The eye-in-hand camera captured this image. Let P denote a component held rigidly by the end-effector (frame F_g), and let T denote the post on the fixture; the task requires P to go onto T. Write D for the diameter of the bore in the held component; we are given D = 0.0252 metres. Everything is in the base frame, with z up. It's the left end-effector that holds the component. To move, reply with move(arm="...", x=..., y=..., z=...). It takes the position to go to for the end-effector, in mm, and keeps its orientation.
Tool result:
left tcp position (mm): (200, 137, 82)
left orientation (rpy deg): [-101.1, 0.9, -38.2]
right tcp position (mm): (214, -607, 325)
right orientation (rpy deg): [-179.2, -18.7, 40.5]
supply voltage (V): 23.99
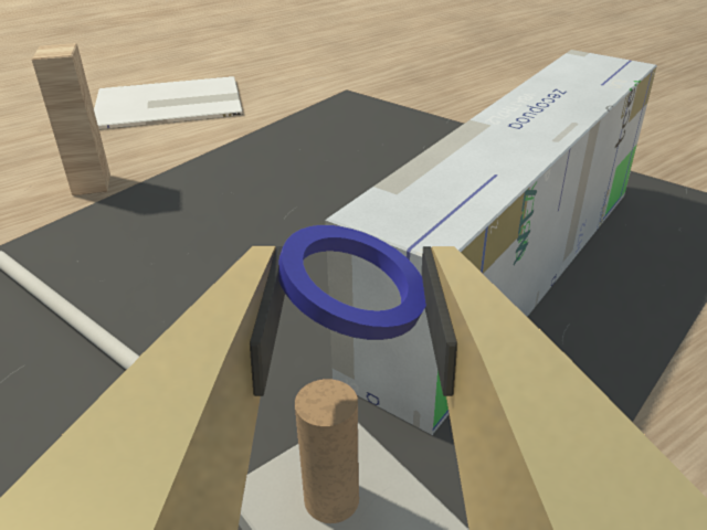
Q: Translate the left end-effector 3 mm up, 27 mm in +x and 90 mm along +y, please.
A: move(arm="left", x=227, y=227, z=85)
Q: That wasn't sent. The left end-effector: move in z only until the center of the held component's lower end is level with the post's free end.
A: move(arm="left", x=200, y=137, z=50)
